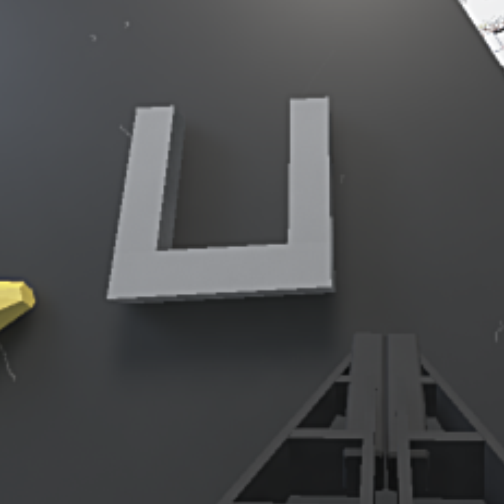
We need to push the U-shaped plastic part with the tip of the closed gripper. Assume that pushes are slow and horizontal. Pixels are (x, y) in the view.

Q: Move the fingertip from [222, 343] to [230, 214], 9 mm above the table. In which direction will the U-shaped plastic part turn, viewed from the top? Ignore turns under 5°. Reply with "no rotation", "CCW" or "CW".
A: no rotation
